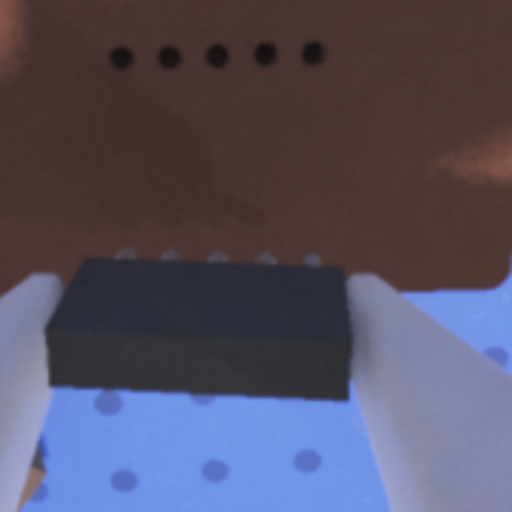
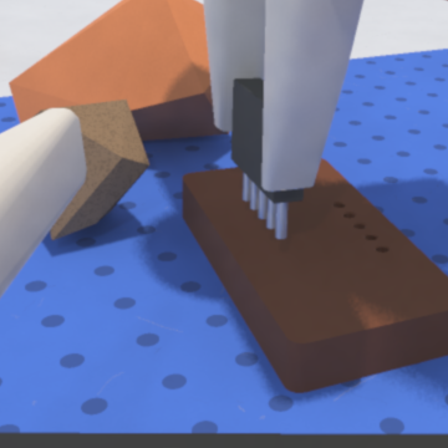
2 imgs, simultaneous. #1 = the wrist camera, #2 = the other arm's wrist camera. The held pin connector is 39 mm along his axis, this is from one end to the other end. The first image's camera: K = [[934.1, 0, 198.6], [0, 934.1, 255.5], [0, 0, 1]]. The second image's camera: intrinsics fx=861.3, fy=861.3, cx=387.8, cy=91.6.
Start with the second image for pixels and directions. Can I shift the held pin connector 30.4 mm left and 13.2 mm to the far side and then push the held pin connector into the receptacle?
Not yet. That move goes the wrong way. Tilt the held pin connector's back end 6° to the near side, pivoting on its leading end. Shift the held pin connector 30.4 mm right and 13.2 mm to the far side. Then slide it straight in.

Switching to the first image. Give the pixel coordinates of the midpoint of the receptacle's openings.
(217, 56)

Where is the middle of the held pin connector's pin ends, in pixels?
(218, 259)

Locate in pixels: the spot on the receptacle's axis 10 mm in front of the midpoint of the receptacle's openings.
(218, 69)

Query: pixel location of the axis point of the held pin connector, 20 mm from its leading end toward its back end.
(208, 307)

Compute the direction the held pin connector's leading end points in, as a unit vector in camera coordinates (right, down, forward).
[0.10, -0.36, 0.93]

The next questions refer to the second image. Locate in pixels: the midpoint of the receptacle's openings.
(359, 225)

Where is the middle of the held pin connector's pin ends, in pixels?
(263, 217)

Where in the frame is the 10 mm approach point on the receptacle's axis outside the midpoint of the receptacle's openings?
(361, 197)

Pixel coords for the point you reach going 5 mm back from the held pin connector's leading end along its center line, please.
(264, 201)

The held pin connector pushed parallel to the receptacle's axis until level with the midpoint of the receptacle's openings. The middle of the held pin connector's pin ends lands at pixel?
(262, 241)

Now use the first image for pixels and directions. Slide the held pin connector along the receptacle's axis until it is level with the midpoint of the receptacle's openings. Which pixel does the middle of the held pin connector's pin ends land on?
(217, 241)

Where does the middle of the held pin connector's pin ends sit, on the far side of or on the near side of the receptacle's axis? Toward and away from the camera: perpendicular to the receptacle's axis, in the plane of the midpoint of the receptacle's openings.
far side

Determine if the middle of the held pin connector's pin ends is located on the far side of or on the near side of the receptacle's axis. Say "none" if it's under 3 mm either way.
far side
